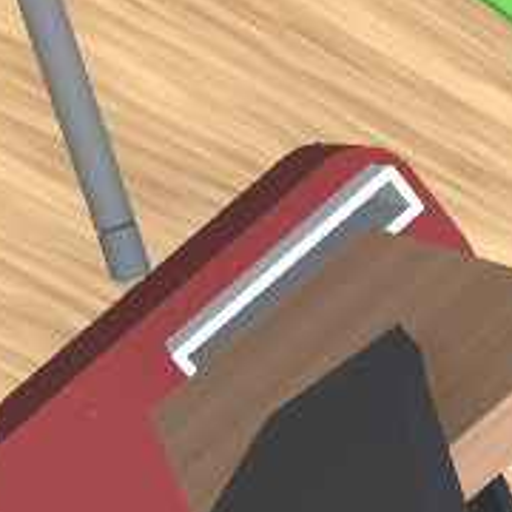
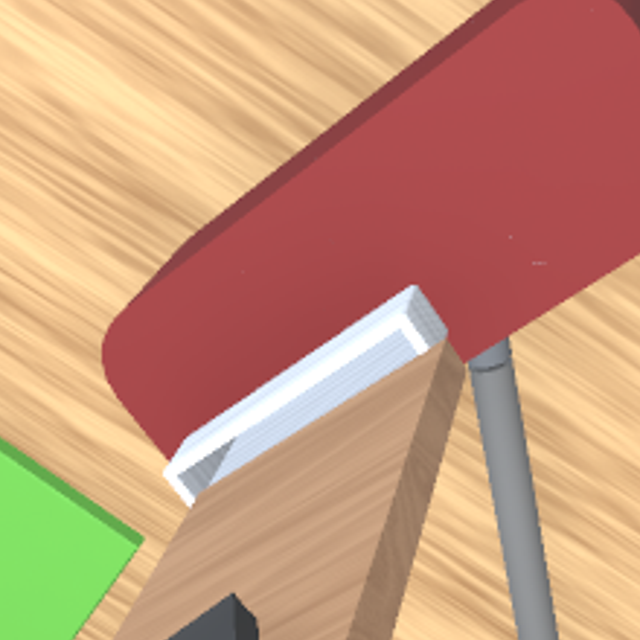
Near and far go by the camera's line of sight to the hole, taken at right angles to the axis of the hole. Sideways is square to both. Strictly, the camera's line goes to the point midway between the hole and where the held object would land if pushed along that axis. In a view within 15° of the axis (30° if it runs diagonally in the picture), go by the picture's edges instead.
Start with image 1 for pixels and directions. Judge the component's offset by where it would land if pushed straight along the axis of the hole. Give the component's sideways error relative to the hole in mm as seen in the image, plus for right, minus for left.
-8.3 mm

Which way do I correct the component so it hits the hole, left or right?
right

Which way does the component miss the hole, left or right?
left

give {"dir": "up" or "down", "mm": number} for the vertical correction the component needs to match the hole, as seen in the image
{"dir": "up", "mm": 5.9}

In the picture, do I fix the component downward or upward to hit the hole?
Fix it upward in the picture.
